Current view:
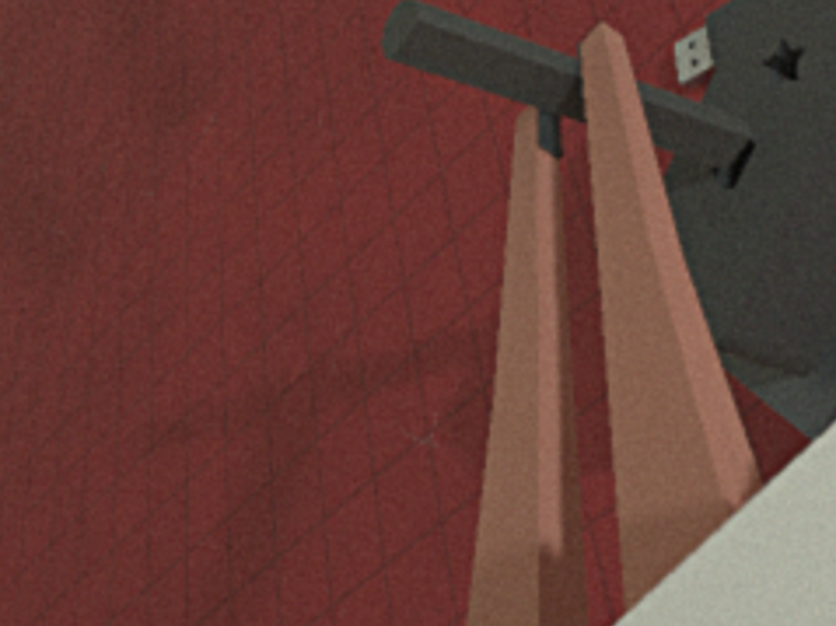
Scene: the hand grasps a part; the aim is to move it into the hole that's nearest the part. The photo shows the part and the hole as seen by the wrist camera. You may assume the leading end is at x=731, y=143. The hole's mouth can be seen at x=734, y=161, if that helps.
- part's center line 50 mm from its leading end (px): x=507, y=66
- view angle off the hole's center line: 44 degrees
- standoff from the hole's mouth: 0.002 m
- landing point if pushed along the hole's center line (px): x=737, y=146
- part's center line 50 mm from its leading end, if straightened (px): x=520, y=43

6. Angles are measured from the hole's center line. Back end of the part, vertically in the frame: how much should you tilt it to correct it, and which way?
5°, up

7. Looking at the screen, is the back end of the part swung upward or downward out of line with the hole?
downward

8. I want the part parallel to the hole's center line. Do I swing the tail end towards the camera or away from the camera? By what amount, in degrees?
towards, 1 degree

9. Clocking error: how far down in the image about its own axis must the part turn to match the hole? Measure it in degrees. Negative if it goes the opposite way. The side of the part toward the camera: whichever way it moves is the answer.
-22
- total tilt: 5 degrees
